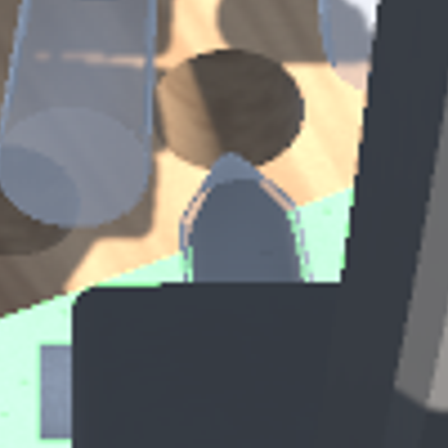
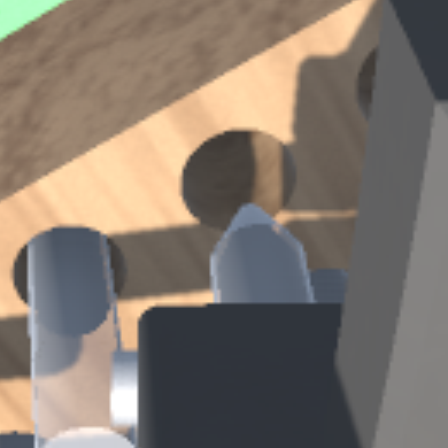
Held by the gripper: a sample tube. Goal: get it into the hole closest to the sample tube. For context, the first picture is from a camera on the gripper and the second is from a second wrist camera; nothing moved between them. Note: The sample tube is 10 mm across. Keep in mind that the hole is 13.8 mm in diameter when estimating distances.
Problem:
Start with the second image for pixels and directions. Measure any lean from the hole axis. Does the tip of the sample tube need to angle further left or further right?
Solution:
Further left

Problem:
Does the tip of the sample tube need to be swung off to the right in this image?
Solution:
No.

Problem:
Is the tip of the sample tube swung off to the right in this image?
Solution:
Yes.
